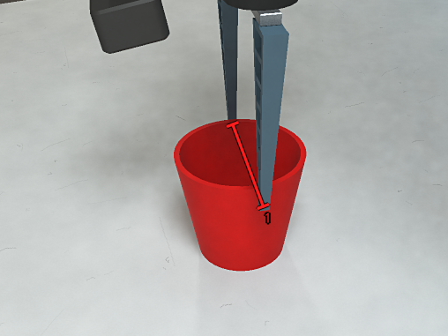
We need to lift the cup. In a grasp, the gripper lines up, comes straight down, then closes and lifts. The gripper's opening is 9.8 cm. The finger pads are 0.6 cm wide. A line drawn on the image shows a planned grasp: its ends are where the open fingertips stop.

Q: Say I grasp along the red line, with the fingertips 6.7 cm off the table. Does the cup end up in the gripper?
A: Yes.
